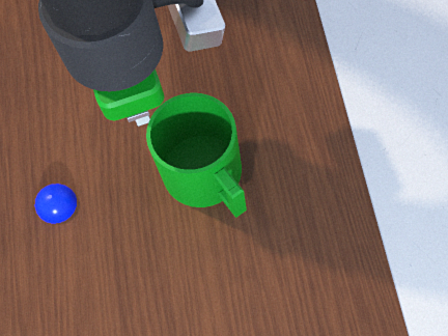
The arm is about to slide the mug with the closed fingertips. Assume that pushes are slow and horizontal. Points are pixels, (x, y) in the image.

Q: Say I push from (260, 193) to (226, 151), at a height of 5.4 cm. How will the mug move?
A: It slides, and turns counterclockwise by about 15° (seen from above).
